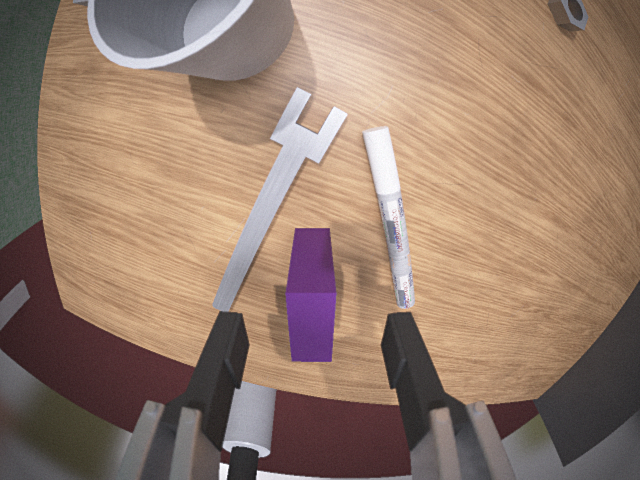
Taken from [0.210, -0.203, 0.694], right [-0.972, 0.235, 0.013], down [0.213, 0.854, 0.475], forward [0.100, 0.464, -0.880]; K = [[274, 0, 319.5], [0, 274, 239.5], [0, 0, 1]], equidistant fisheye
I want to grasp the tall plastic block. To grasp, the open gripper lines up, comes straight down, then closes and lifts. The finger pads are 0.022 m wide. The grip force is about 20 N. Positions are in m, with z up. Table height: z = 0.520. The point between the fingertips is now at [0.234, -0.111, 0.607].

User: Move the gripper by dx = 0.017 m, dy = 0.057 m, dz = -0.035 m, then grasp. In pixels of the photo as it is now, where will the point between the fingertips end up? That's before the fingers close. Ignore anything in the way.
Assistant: [310, 351]

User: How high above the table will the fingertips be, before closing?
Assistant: 0.052 m

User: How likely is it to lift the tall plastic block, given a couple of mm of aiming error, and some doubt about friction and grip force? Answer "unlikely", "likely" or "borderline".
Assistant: unlikely

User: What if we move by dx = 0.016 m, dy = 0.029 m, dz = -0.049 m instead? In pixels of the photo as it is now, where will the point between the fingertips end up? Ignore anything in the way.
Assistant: [302, 310]

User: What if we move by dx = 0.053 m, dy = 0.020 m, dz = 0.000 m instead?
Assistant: [231, 366]
